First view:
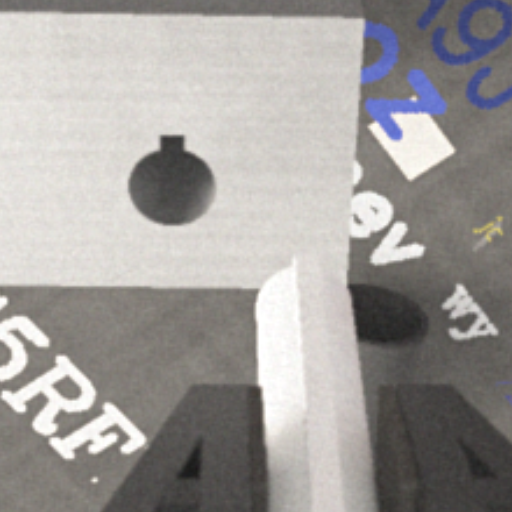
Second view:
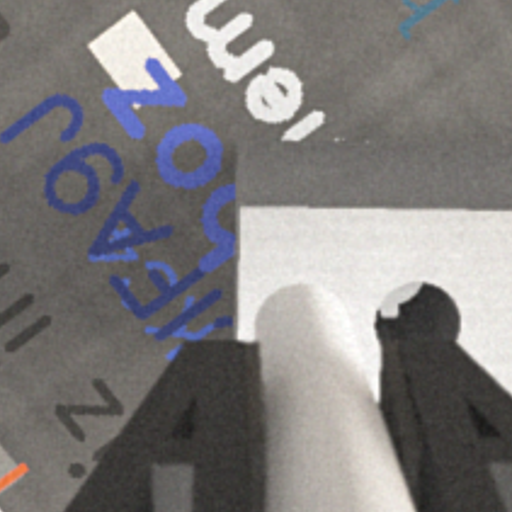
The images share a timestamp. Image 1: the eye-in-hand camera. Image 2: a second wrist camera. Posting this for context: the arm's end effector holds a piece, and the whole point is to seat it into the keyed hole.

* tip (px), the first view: (304, 306)
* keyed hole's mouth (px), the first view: (172, 187)
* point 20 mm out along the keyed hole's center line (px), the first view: (164, 295)
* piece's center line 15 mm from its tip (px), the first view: (312, 404)
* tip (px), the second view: (301, 330)
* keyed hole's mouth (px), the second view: (417, 324)
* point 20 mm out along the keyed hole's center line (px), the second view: (446, 378)
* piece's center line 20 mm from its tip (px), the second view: (314, 393)
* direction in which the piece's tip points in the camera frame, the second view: [-0.01, -0.19, 0.98]
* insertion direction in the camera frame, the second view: [-0.01, -0.19, 0.98]
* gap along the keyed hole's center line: 16 mm
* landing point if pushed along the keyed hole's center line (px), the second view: (293, 290)
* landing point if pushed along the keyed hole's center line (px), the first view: (297, 218)
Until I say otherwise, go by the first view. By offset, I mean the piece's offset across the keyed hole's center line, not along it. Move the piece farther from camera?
No
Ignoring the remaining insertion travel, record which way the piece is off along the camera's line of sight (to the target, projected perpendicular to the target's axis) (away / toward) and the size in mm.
Away, 4 mm
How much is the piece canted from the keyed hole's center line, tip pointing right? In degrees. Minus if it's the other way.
0
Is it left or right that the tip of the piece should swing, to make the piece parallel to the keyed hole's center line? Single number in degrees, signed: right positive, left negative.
0
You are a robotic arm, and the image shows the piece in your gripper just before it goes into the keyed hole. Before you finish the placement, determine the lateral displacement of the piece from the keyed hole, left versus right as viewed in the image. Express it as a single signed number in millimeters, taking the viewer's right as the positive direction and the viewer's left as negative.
+12 mm
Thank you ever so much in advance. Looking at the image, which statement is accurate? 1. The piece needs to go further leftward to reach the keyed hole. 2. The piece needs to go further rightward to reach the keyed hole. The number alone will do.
1
